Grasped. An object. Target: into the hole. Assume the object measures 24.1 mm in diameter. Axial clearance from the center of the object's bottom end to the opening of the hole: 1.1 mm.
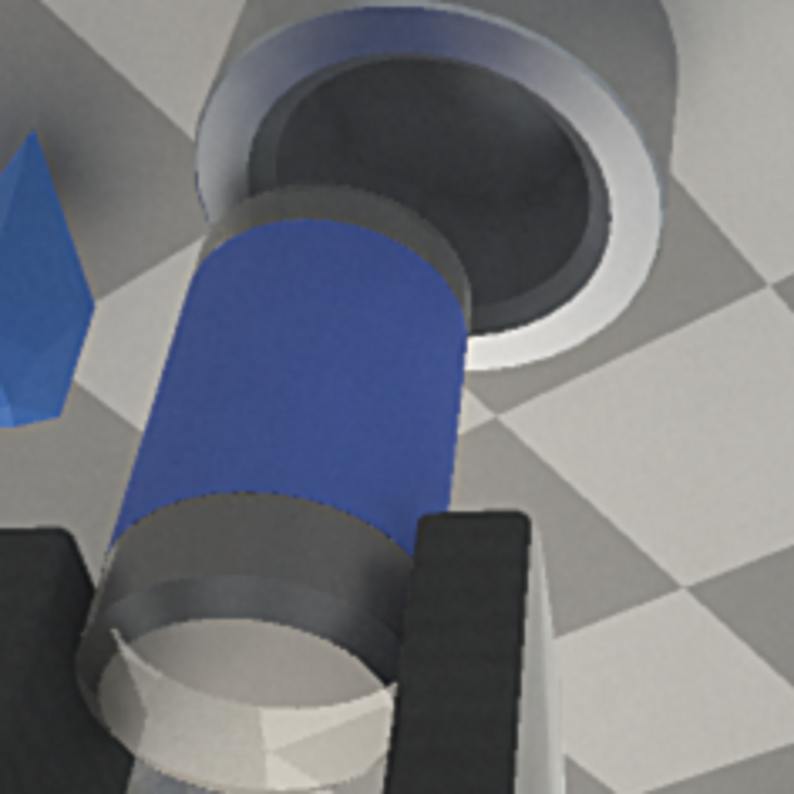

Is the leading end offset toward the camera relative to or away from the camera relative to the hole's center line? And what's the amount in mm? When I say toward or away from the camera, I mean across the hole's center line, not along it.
away, 10.5 mm
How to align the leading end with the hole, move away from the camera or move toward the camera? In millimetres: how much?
toward, 10.5 mm
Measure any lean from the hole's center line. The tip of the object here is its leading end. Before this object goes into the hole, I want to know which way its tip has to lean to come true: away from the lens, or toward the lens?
Toward the lens
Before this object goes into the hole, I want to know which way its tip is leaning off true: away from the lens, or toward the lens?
Away from the lens
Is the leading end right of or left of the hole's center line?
left
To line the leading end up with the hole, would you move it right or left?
right
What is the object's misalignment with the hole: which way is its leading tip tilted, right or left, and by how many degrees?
Left, 3 degrees
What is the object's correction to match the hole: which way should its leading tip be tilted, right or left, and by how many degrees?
Right, 3 degrees
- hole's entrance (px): (430, 206)
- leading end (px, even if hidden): (337, 281)
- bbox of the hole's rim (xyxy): [271, 73, 586, 321]
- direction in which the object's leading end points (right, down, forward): [-0.02, -0.69, 0.72]
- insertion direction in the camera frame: [0.05, -0.73, 0.68]
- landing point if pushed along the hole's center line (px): (339, 273)
